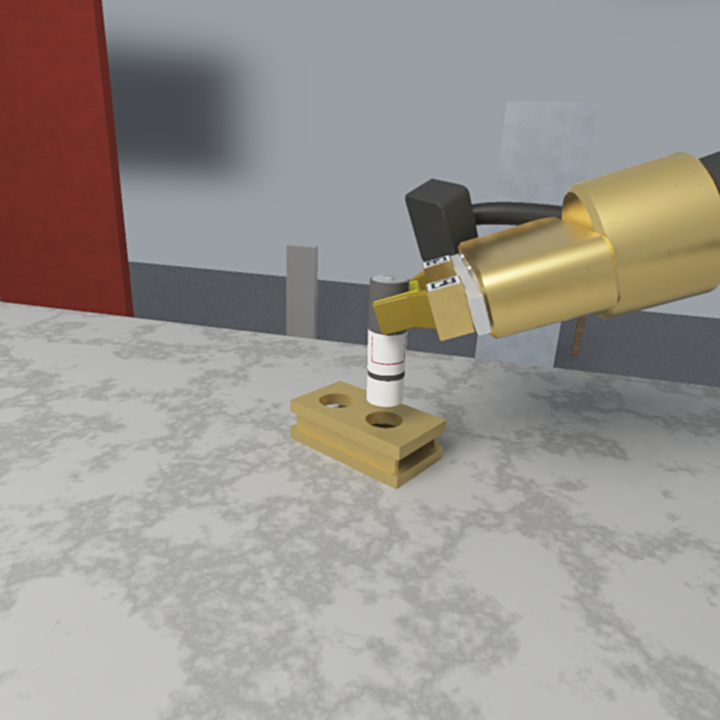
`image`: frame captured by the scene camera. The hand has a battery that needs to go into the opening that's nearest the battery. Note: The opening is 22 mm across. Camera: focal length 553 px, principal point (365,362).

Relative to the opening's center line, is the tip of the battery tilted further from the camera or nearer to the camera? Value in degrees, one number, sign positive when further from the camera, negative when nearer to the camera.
1
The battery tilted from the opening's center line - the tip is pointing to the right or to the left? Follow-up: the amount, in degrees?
Right, 2°
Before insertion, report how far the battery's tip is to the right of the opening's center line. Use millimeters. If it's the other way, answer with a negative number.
-0.1
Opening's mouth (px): (384,419)
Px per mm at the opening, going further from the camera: 0.8
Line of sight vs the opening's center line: 64°
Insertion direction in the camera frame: [-0.05, 0.94, 0.35]
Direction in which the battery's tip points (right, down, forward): [-0.02, 0.93, 0.36]
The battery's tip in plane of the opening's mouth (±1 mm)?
No
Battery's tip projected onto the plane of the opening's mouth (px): (383,419)
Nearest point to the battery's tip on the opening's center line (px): (385,399)
